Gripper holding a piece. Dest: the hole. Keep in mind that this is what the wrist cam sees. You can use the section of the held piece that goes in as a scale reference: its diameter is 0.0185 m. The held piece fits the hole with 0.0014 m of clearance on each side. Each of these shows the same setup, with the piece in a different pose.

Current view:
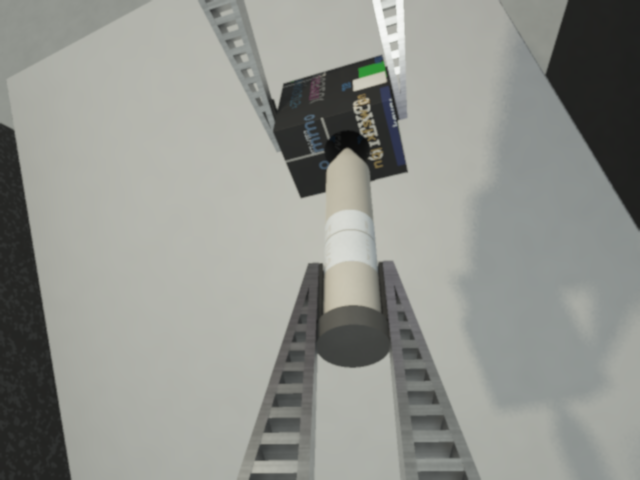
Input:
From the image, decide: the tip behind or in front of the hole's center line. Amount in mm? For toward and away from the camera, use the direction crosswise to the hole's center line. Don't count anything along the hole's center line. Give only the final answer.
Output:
0 mm
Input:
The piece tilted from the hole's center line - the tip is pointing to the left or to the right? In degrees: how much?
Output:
0°
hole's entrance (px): (347, 151)

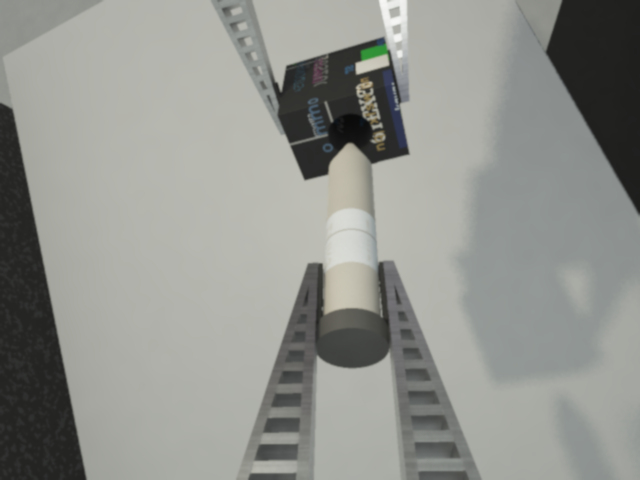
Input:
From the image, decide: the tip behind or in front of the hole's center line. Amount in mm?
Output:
0 mm
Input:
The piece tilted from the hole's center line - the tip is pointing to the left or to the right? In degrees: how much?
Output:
1° right
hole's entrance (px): (350, 134)

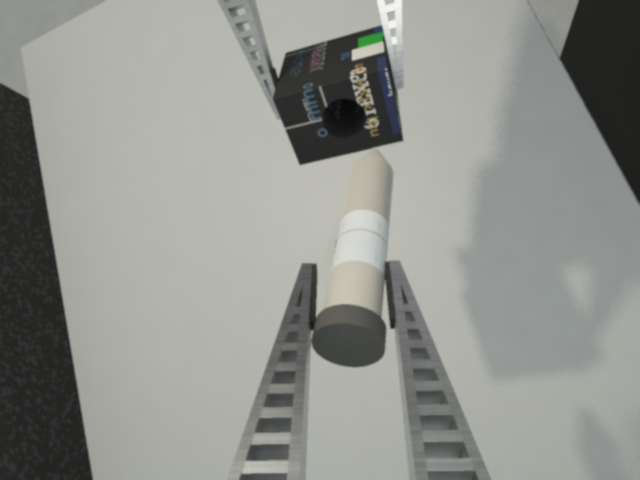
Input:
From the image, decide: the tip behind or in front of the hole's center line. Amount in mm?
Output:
7 mm behind
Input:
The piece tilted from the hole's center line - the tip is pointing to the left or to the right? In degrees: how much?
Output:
6° right
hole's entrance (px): (344, 119)

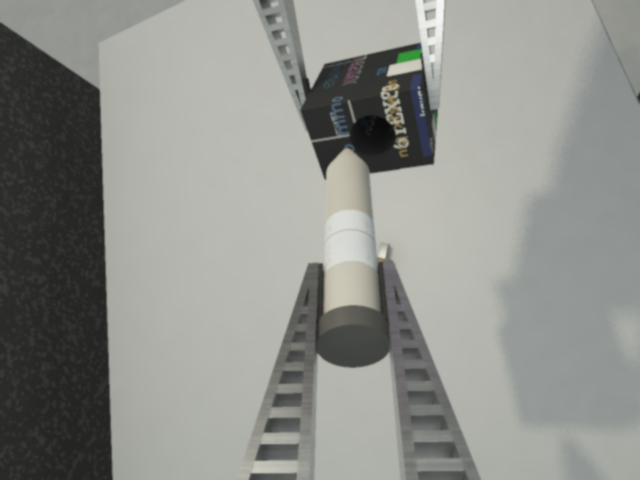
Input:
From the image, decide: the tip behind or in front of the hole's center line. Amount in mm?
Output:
8 mm behind
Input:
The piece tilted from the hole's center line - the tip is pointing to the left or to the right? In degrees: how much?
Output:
11° left
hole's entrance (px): (372, 136)

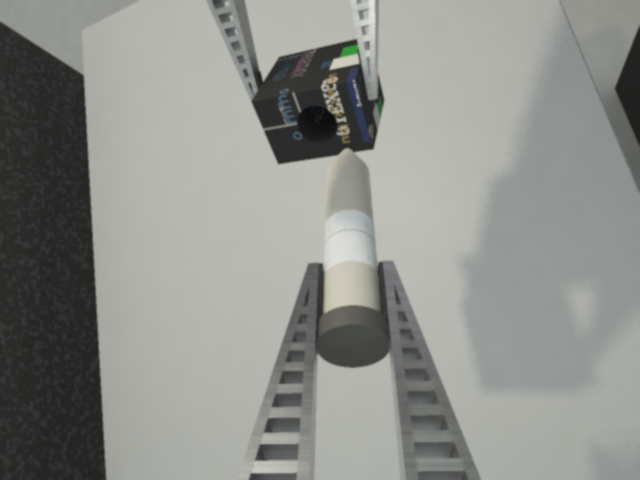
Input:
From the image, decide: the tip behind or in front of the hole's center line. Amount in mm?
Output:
8 mm in front
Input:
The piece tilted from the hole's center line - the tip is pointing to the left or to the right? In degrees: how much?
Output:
9° left
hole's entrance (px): (317, 125)

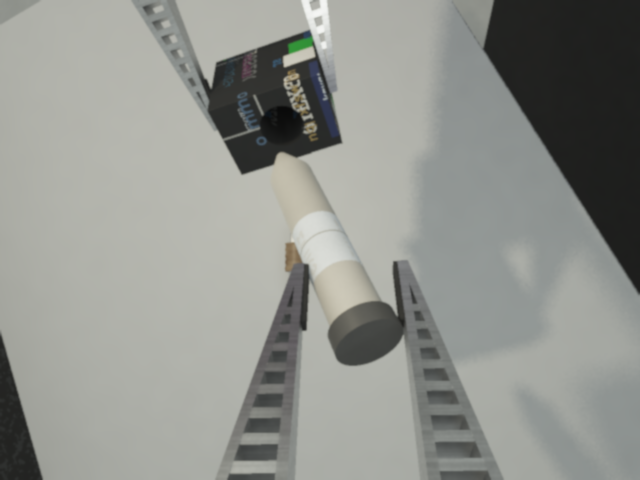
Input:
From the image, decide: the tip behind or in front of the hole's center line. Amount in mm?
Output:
3 mm behind
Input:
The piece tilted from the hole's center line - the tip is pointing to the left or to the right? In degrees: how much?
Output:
13° left
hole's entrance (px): (282, 126)

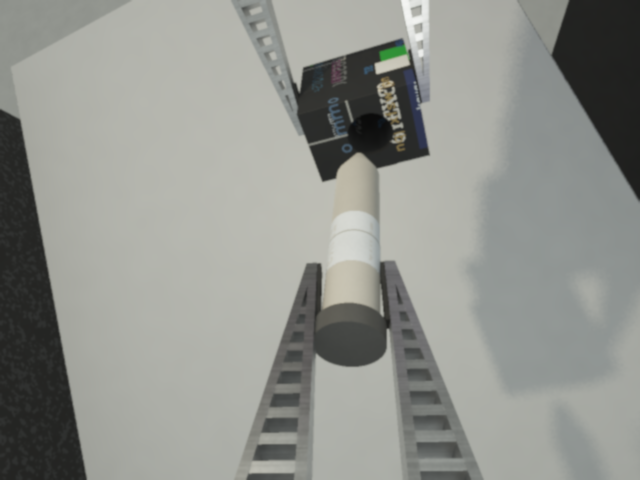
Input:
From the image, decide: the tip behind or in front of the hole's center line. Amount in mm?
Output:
6 mm behind
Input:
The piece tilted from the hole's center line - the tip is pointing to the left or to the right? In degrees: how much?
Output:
4° right
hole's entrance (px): (370, 134)

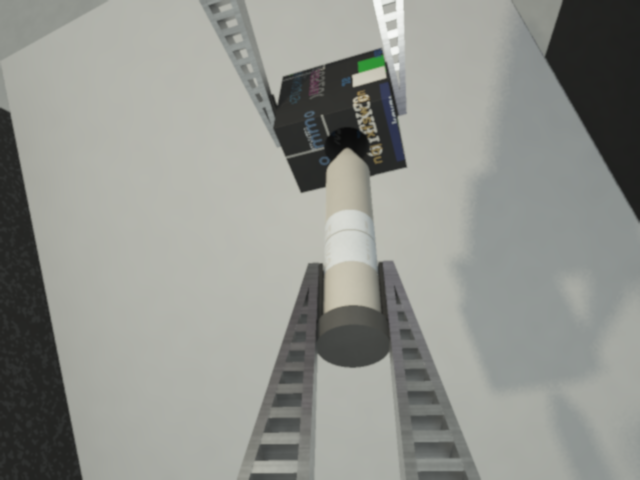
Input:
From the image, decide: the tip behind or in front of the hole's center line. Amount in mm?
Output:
0 mm
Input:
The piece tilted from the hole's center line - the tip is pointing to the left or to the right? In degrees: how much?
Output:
0°
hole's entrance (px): (347, 147)
